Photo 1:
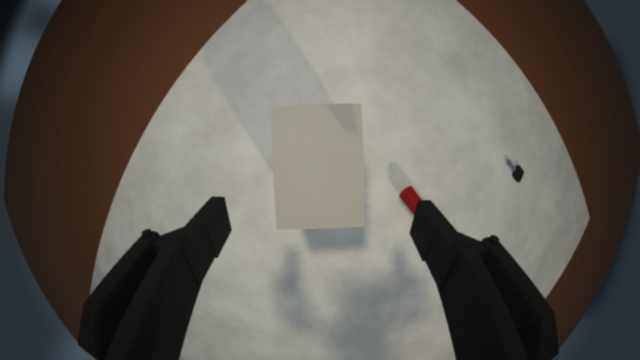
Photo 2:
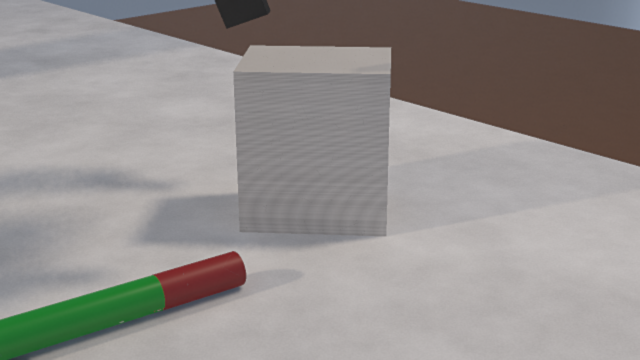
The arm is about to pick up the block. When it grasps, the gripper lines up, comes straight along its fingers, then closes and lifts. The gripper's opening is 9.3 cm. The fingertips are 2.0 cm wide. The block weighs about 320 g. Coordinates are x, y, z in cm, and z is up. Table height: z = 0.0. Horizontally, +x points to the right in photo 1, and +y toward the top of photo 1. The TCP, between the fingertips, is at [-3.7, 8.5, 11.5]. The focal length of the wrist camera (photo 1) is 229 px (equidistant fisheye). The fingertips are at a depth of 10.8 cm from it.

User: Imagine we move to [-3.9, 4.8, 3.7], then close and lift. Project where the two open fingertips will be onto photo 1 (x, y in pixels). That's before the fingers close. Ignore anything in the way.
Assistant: [265, 233] and [373, 235]

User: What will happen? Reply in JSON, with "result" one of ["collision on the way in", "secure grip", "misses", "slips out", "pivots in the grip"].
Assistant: {"result": "misses"}

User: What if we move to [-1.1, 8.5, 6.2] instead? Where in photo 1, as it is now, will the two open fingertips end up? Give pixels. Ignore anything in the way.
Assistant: [292, 197] and [418, 198]

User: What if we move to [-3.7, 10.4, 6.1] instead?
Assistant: [256, 170] and [385, 172]

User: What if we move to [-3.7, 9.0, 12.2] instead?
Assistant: [222, 207] and [419, 210]

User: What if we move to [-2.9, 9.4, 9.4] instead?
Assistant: [255, 190] and [413, 192]

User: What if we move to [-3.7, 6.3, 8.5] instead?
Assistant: [249, 235] and [393, 238]

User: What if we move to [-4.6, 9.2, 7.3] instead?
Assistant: [240, 188] and [378, 191]

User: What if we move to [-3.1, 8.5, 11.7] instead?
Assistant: [239, 215] and [426, 217]

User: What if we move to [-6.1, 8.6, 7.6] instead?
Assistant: [219, 196] and [356, 200]
